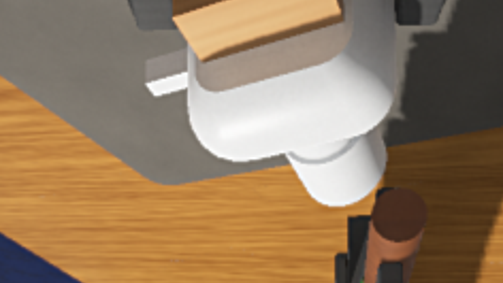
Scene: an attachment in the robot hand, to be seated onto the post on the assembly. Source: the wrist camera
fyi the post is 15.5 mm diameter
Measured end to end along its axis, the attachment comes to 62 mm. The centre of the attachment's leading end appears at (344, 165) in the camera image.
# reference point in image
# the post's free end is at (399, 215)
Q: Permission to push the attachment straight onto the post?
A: Not yet. Swing the attachment's back end 16° right, pivoting on its leading end. Move the attachment 15.3 mm right and 1.8 mm away from the camera. Then guide it straight on.
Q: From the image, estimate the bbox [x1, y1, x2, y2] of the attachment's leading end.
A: [304, 125, 386, 206]
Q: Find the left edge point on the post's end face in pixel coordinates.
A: (371, 213)
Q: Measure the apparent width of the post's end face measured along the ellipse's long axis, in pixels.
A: 57 px
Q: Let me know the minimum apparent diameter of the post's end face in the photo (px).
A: 54 px
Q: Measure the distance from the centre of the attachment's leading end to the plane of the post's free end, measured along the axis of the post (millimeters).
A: 28.7 mm
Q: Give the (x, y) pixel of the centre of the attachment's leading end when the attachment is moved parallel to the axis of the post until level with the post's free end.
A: (343, 217)
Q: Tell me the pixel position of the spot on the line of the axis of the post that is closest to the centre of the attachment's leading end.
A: (409, 162)
